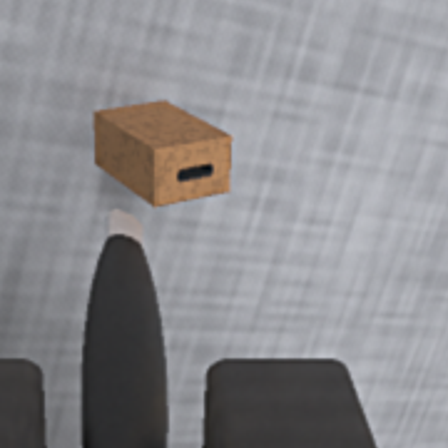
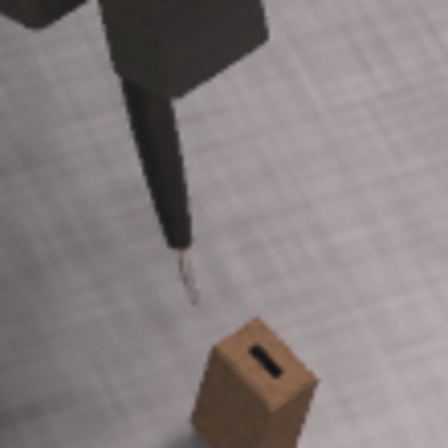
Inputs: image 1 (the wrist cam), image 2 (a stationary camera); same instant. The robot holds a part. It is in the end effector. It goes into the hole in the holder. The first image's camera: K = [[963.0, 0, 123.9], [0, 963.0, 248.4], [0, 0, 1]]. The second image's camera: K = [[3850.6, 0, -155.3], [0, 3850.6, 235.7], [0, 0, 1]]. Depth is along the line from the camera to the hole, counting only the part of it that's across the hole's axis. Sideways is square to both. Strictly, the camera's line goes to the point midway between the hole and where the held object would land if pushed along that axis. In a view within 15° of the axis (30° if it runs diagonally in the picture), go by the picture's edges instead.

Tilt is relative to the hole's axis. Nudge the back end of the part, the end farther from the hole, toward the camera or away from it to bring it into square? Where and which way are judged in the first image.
Away from it
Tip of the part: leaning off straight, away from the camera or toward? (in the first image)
Away
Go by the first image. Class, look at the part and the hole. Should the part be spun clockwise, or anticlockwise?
anticlockwise
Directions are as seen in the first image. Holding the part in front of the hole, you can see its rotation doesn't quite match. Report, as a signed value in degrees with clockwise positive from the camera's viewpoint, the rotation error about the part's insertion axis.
+27 degrees
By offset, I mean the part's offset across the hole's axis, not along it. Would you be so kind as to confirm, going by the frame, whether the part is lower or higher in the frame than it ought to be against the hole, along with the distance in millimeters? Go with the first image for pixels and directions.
Lower, 8 mm
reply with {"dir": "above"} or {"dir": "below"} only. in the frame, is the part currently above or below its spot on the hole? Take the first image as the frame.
{"dir": "below"}
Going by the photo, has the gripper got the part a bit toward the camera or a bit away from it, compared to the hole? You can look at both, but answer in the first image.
A bit toward the camera, 6 mm.
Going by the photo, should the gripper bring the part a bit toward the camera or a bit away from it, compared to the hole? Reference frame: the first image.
A bit away from the camera, 6 mm.
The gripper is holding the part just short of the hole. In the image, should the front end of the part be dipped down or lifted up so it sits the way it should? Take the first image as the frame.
down
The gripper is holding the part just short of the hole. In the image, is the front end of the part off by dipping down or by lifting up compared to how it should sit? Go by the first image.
up
